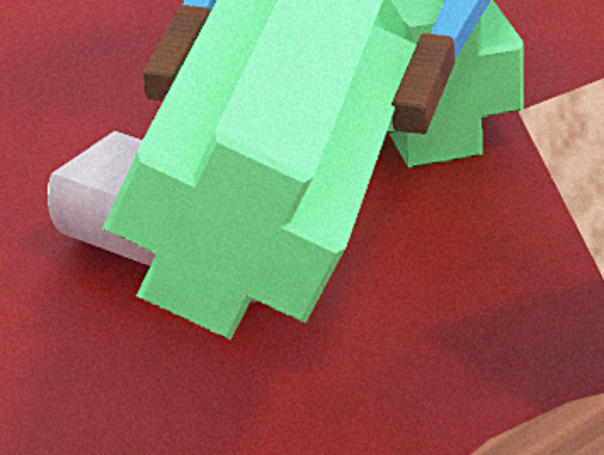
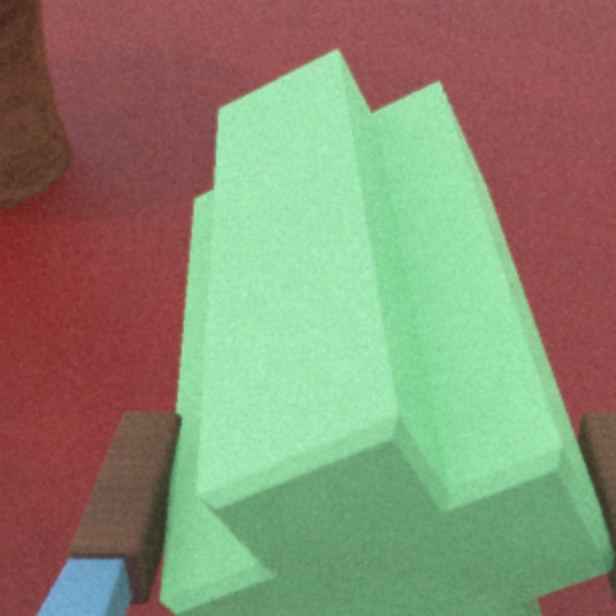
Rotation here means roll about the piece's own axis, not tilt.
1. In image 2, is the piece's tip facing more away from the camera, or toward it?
away
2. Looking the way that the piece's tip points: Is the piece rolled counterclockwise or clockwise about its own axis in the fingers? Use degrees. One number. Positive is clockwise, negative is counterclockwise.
-25
